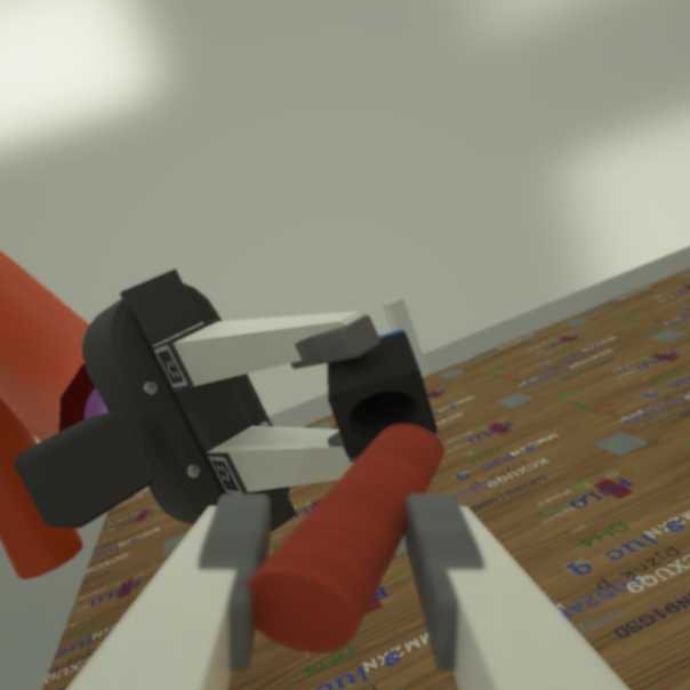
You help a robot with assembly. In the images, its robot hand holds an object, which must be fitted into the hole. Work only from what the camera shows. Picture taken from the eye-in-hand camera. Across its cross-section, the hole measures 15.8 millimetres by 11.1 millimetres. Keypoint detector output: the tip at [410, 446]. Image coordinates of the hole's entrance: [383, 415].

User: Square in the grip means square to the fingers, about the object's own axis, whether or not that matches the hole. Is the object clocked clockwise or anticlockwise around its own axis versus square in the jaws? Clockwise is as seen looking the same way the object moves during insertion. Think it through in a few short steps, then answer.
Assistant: Across its tip, its midline runs from [378, 439] to [443, 454]
Square in the fingers, that would run from [378, 443] to [444, 449]
So it's rolled about 8° clockwise
Answer: clockwise
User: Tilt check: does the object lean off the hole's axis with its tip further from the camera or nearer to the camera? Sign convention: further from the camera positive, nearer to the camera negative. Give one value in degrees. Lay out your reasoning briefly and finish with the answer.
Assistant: Tip at [410, 446]
50 mm back along its center line: [342, 545]
If it were straight, that would be at [452, 609]
The difference has a component of 70.3 px nearer to the camera
At about 6.06 px/mm, that's 70.3 / 6.06 = 11.6 mm
Its rear end leans asin(11.6 / 50) = 13° that way, so its tip points further from the camera
Answer: 13
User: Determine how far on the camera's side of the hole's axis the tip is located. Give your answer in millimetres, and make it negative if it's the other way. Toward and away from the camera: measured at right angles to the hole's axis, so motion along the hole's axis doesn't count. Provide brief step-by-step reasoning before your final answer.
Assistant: Tip at [410, 446], hole at [383, 415]
Gap along the axis ≈ 12.4 mm
Pushed straight in, it lands at [404, 421]
Its miss has a component of 10.6 px further from the camera
Scale that way ≈ 4.1 px/mm
Offset = 10.6 / 4.1 = 2.6 mm
Answer: -2.6
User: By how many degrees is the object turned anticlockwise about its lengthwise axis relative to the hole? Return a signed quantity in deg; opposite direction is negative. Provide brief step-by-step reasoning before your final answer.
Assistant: Across its tip, its midline runs from [378, 439] to [443, 454]
Matched to the hole, that would run from [379, 452] to [443, 440]
So it's rolled about 25° clockwise
Answer: -25
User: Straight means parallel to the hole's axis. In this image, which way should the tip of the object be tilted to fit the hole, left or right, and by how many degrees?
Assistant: Left, 15 degrees
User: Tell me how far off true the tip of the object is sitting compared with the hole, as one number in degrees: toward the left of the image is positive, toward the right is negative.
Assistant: -15°
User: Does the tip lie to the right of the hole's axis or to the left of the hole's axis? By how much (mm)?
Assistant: right, 4.2 mm
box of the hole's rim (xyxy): [348, 391, 418, 438]
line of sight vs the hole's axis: 24 degrees
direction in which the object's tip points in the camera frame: [0.29, -0.16, 0.94]
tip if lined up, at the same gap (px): [388, 439]
